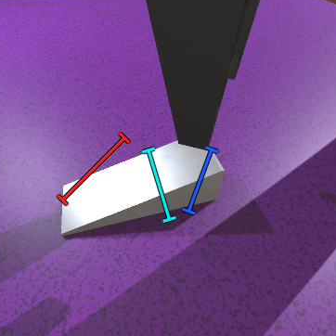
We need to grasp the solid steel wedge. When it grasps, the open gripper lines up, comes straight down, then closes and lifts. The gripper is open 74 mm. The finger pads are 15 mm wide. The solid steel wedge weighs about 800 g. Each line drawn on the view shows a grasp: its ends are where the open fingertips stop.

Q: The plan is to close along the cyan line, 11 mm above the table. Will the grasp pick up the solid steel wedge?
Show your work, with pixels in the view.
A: Open fingertips: (148, 150) and (169, 219)
Way in: clear.
The fingers overlap it by 15 mm from their tips.
Width at the pads: 44 mm
Once gripped, the pads press on it head-on.
Weight: about 800 g
Center of mass: (158, 180), 0 mm horizontally from the middle of where it's gripped
The pads can hold that.
Answer: Yes.
